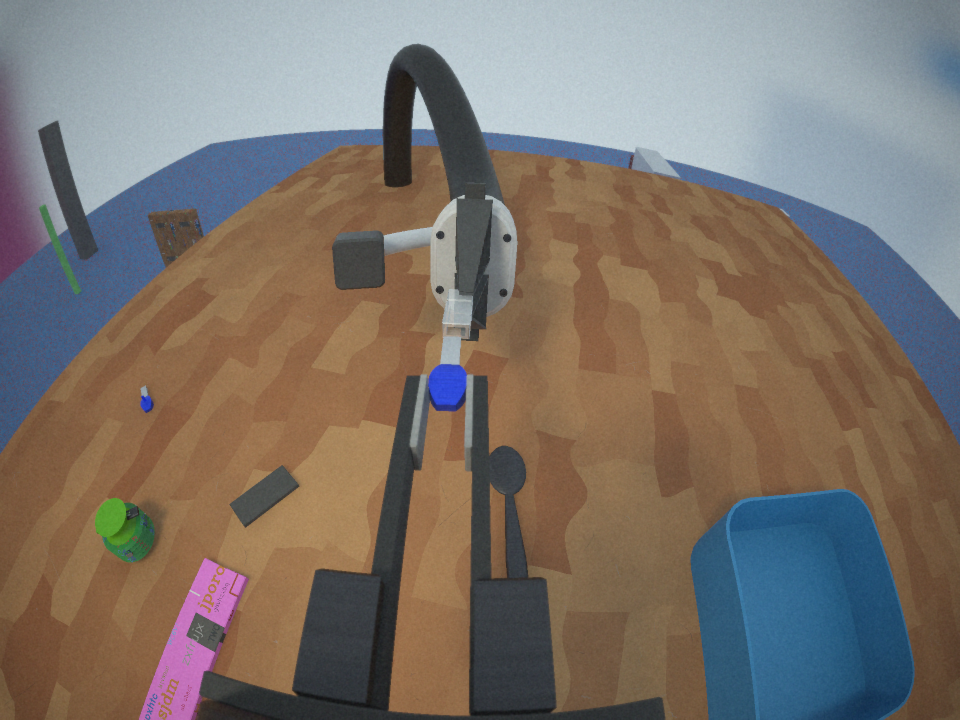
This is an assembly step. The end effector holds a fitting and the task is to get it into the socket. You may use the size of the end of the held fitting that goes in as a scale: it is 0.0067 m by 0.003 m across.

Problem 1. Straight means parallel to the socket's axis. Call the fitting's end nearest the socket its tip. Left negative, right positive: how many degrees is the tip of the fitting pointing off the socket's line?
-2.0°

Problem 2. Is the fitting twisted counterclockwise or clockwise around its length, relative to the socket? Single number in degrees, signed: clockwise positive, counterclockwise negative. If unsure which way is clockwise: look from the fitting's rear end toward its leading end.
-0.5

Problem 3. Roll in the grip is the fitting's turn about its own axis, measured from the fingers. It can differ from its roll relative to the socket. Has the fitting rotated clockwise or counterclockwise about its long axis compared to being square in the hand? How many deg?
1.6° clockwise

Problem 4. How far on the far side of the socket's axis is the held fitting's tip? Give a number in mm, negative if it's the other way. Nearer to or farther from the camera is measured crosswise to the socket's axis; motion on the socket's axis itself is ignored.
-2.1

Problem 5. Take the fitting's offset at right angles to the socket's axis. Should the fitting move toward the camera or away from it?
away

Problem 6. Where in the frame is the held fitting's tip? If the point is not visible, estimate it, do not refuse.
[452, 339]

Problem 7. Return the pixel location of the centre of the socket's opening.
[455, 331]

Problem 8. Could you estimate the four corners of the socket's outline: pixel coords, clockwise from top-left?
[446, 326], [465, 327], [465, 335], [446, 334]

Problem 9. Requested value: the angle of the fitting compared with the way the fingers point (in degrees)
0.0

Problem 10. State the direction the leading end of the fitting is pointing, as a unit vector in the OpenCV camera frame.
[0.00, -0.61, 0.79]

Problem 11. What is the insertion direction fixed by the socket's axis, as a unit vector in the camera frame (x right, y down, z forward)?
[0.04, -0.61, 0.79]

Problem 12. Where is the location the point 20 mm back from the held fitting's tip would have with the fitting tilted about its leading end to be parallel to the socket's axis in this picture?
[447, 372]

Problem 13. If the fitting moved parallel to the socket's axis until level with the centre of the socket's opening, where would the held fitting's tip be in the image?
[454, 326]
